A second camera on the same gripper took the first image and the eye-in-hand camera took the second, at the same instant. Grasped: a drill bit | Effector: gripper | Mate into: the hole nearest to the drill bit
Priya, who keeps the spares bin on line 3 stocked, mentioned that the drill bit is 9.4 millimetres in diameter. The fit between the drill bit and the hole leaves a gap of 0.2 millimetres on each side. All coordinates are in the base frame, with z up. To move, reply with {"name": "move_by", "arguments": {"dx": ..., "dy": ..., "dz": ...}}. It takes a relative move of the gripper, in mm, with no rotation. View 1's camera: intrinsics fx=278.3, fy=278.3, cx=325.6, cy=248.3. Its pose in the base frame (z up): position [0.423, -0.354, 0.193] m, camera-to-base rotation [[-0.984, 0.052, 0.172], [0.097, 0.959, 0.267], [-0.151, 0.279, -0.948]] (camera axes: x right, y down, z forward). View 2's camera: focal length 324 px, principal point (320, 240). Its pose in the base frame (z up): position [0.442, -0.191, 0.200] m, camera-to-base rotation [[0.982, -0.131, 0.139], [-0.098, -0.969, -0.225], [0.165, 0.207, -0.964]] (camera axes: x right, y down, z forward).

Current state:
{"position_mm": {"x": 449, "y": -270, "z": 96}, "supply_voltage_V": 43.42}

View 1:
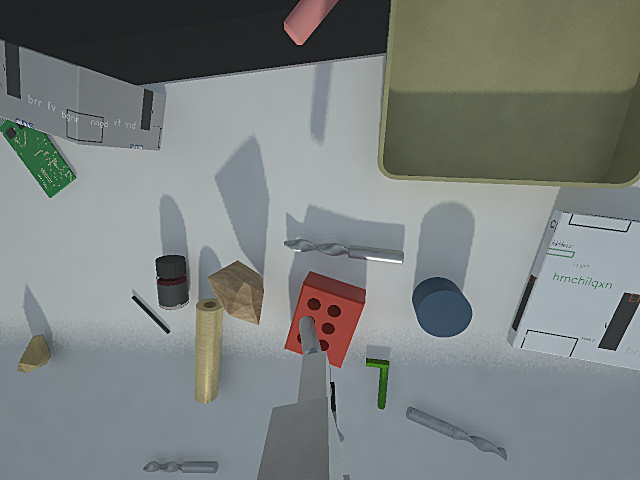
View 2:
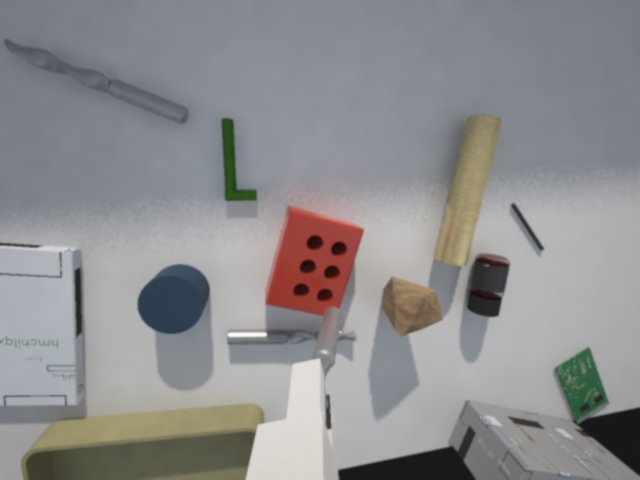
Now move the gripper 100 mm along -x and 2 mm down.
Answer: {"name": "move_by", "arguments": {"dx": -100, "dy": 0, "dz": -2}}
